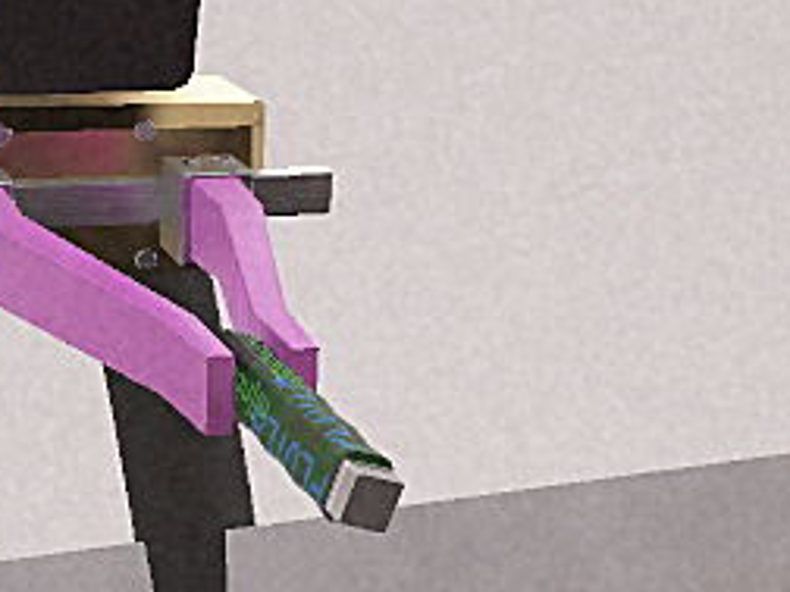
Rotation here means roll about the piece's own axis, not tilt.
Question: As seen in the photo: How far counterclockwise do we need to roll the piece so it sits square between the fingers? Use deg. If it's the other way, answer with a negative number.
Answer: 20
